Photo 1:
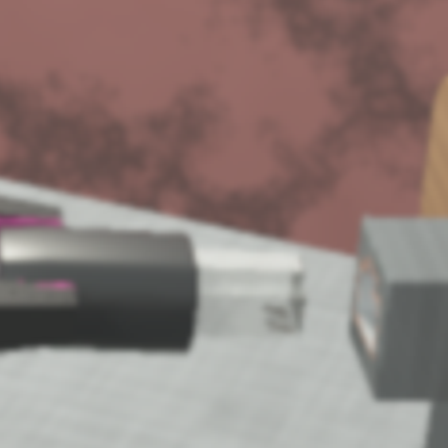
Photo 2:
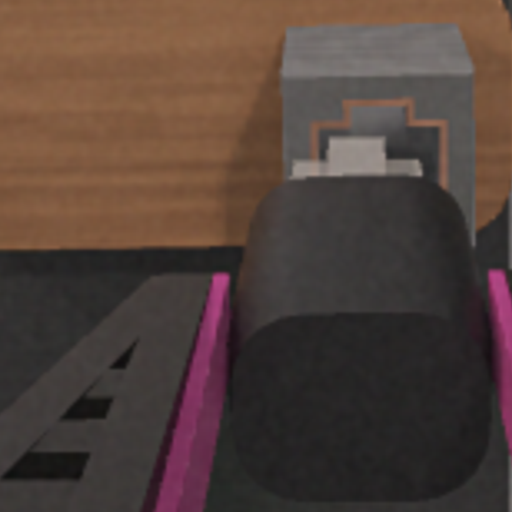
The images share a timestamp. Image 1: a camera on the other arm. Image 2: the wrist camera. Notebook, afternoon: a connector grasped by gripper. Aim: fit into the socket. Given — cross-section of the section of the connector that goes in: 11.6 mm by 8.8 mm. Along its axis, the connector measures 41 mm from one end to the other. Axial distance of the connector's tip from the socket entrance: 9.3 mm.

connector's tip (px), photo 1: (297, 298)
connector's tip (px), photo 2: (357, 194)
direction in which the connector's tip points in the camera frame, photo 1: [0.99, 0.04, 0.10]
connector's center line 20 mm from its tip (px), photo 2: (358, 277)
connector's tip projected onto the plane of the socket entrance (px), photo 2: (355, 161)
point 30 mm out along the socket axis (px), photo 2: (393, 290)
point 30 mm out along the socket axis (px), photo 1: (149, 306)
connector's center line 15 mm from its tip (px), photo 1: (189, 293)
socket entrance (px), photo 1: (367, 308)
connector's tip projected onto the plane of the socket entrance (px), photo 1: (363, 299)
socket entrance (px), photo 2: (379, 162)
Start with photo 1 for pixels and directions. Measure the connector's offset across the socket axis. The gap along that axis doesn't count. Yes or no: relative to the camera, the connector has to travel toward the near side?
Yes
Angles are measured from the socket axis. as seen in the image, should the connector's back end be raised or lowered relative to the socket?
it should be lowered.
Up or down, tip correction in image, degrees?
Up 2.0°
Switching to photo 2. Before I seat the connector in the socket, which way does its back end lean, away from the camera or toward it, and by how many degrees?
Toward the camera, by 1.9 degrees.
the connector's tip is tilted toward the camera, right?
no
